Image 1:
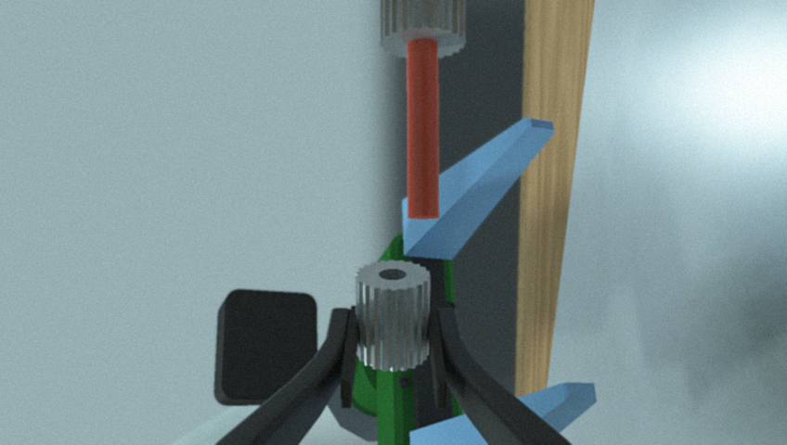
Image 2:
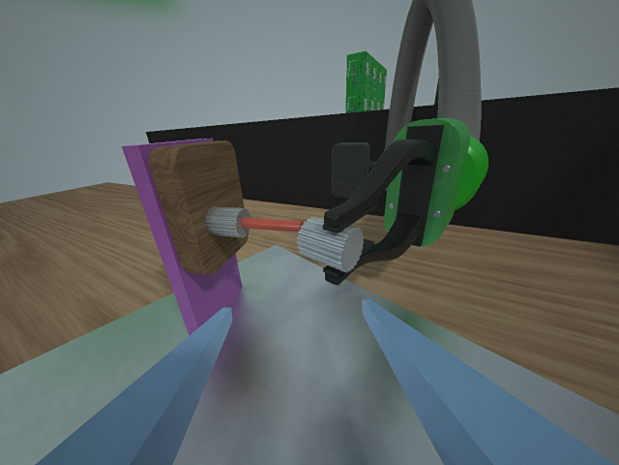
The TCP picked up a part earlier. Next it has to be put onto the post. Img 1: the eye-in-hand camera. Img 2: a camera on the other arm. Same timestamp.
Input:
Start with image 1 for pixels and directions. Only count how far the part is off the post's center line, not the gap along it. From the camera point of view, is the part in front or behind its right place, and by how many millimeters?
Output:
Behind, 26 mm
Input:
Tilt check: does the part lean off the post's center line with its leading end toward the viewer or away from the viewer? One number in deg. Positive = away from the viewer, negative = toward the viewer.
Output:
-24.5
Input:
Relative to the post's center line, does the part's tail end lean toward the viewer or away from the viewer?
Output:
Away
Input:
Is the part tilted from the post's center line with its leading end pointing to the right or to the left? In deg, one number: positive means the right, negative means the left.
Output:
0.5
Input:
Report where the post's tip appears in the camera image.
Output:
(423,217)
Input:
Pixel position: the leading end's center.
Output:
(392,274)
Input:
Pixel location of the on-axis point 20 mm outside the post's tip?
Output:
(423,305)
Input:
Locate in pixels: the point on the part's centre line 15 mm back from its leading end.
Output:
(392,324)
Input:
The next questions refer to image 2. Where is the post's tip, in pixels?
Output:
(301,226)
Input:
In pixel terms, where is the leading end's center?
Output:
(310,236)
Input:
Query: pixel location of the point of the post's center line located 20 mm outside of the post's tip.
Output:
(332,229)
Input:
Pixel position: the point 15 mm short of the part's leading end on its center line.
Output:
(335,244)
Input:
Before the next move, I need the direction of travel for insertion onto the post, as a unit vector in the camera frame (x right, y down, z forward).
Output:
[-0.95, -0.07, 0.30]
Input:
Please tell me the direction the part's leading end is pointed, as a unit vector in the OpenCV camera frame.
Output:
[-0.74, -0.23, 0.63]
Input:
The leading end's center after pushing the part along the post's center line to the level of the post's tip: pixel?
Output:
(286,234)
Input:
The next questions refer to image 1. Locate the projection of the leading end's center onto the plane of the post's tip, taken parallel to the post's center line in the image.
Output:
(392,227)
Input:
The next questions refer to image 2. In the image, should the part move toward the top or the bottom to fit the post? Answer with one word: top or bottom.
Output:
top
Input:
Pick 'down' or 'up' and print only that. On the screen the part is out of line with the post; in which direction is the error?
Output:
down
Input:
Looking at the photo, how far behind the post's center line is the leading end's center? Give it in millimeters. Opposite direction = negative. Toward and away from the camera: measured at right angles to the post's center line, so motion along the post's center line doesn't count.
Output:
-26
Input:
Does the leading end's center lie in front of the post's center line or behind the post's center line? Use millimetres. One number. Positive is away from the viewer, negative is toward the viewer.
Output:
-26
